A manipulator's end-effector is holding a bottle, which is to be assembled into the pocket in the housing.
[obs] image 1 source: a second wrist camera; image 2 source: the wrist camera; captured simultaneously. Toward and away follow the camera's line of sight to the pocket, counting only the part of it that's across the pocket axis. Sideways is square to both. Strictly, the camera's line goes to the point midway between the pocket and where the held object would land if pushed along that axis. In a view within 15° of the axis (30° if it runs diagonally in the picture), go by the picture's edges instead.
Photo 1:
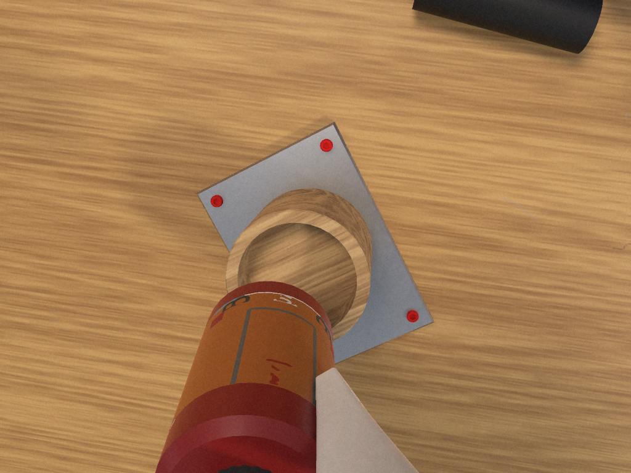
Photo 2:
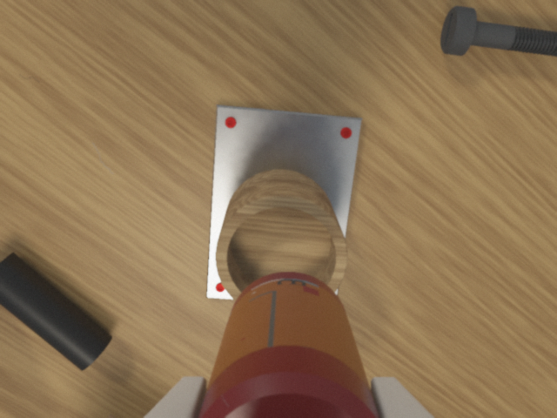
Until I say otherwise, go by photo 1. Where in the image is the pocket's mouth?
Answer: (296, 281)
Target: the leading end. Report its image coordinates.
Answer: (269, 335)
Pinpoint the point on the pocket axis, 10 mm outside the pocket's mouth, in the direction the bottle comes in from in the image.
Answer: (291, 293)
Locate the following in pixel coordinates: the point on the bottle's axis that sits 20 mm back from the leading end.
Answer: (262, 385)
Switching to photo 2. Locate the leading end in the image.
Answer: (288, 326)
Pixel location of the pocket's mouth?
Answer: (281, 259)
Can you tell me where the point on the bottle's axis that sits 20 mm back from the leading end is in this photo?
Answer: (288, 366)
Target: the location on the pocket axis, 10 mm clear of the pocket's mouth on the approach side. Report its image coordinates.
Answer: (282, 273)
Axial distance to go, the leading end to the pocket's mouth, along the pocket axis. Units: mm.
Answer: 39 mm
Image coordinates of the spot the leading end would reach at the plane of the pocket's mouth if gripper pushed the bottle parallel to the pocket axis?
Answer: (283, 261)
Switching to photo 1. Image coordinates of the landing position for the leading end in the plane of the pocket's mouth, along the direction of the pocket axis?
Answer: (293, 280)
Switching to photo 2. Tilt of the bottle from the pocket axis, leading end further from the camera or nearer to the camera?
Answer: further
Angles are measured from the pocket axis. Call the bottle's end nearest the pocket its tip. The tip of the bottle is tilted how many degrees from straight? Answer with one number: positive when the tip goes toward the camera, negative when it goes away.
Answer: -8°
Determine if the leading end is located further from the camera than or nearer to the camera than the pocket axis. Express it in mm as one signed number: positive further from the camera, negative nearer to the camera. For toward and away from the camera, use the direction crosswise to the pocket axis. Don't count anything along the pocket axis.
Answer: 1
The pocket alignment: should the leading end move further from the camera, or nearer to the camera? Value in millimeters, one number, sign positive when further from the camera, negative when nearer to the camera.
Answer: -1
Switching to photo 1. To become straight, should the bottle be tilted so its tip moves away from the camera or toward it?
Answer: It should be tilted so its tip moves away from the camera.
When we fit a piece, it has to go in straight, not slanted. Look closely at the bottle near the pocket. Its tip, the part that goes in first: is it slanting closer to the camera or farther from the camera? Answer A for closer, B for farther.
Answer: A
